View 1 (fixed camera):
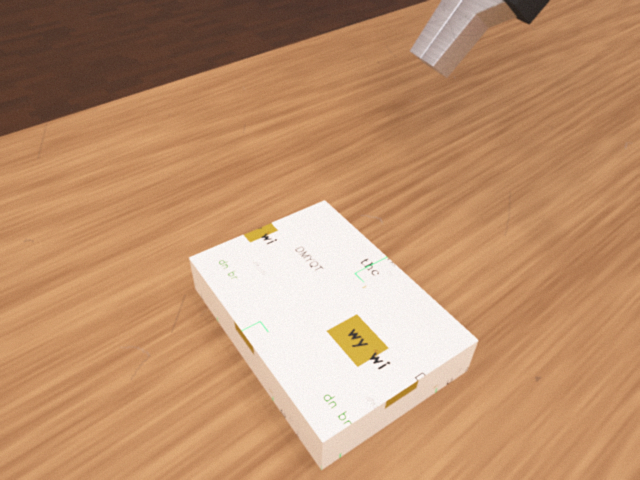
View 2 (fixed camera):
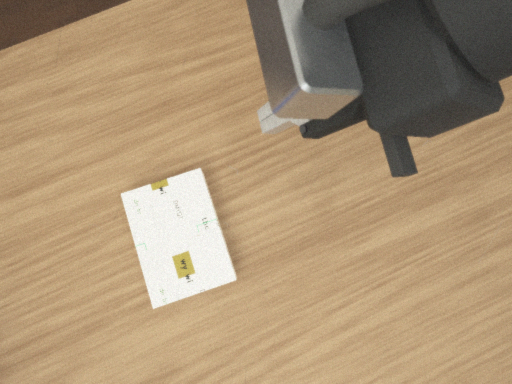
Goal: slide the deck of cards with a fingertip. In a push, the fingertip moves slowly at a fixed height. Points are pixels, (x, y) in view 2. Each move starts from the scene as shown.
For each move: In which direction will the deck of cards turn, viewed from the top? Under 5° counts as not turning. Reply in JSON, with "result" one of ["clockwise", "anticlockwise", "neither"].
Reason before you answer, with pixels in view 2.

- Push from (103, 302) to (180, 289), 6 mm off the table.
Center of mass: (179, 236)
Looking along the push, its line passes 39 mm right of the center of mass.
Pushing on the right turns it counterclockwise.
Answer: {"result": "anticlockwise"}

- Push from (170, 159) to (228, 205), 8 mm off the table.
Center of mass: (179, 236)
Looking along the push, its line passes 42 mm left of the center of mass.
Pushing on the left turns it clockwise.
Answer: {"result": "clockwise"}

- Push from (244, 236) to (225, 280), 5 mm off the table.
Center of mass: (179, 236)
Looking along the push, its line passes 45 mm left of the center of mass.
Pushing on the left turns it clockwise.
Answer: {"result": "clockwise"}
